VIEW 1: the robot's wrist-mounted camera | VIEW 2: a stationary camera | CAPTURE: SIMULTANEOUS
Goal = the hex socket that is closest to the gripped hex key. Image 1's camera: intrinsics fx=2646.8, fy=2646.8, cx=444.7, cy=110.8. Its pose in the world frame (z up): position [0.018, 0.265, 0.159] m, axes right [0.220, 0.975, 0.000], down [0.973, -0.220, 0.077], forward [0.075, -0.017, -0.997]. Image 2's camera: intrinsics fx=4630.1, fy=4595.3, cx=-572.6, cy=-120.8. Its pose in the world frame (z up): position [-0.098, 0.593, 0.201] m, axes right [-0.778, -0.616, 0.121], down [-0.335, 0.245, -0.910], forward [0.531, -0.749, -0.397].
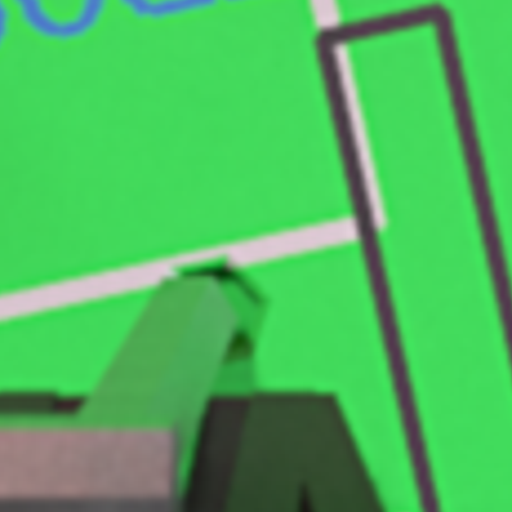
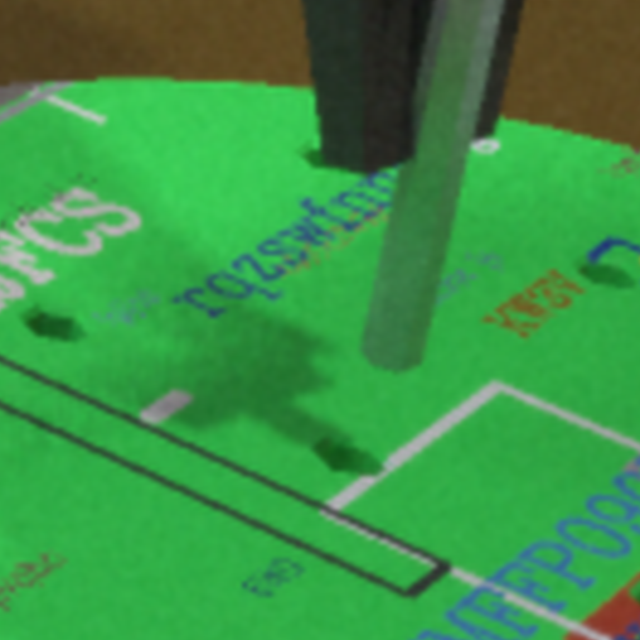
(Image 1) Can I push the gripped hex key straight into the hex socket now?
Not yet. Roll the gripped hex key 12.7° counterclockwise, as seen from its rear end. Move the gripped hex key 1.3 mm down in the image. Then push it straight in.
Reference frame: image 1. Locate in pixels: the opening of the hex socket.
(210, 312)
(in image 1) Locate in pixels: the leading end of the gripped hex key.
(188, 317)
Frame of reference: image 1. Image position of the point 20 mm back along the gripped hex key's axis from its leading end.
(156, 382)
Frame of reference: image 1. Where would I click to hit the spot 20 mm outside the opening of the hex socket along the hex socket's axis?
(177, 369)
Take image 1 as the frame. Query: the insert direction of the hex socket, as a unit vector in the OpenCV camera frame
[0.00, -0.08, 1.00]
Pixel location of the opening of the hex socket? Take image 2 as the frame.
(352, 455)
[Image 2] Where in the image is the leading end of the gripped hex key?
(390, 359)
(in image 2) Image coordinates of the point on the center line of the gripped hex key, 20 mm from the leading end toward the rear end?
(433, 160)
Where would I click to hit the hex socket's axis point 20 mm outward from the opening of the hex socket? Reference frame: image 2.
(398, 260)
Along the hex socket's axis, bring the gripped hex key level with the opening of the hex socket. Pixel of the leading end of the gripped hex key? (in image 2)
(365, 462)
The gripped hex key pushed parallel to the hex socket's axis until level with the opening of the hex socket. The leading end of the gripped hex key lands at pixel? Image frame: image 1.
(205, 290)
